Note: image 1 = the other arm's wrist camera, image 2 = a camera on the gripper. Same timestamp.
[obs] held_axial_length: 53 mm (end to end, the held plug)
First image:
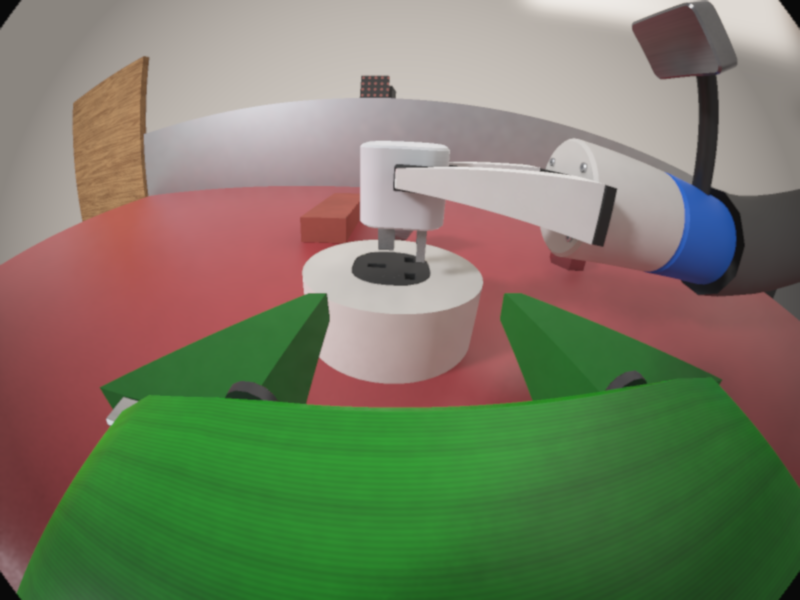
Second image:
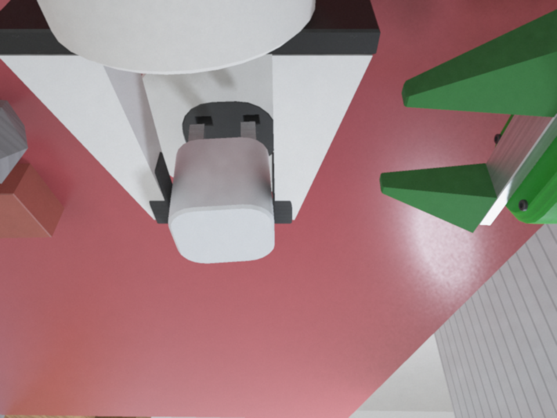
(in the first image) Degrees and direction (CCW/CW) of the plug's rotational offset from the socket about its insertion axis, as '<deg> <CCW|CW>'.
2.3 CW
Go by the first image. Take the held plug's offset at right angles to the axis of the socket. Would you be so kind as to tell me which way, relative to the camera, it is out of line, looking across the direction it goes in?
Away from the camera
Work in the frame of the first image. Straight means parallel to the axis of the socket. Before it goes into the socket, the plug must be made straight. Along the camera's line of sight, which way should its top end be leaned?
Away from the camera
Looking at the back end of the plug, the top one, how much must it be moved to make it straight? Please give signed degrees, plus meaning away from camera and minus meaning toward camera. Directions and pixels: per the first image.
+4.3°
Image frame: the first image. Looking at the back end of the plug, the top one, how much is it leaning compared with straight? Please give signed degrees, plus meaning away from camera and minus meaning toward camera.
-4.3°
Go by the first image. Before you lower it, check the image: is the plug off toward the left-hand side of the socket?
No
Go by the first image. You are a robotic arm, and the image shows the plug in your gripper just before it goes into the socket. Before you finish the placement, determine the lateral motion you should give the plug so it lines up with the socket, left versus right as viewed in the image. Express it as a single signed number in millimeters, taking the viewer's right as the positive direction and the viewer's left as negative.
-4.4 mm
